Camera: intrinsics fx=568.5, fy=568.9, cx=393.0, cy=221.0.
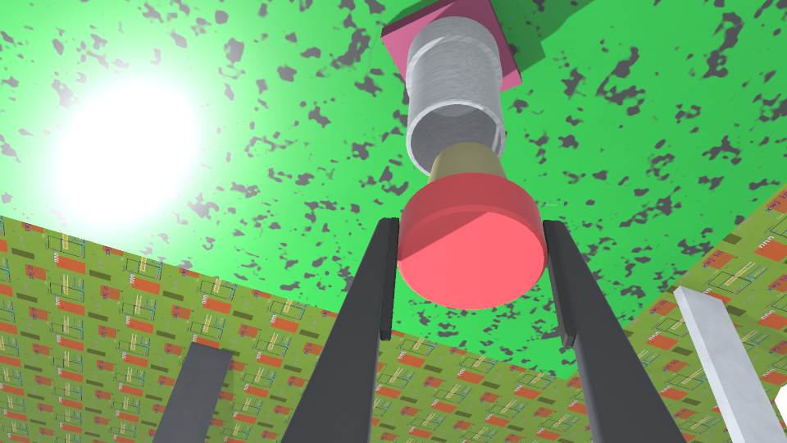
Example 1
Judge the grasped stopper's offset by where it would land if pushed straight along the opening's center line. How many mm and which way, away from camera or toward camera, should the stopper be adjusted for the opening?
5 mm toward the camera.
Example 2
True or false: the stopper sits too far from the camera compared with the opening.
True
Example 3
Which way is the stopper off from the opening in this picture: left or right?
right
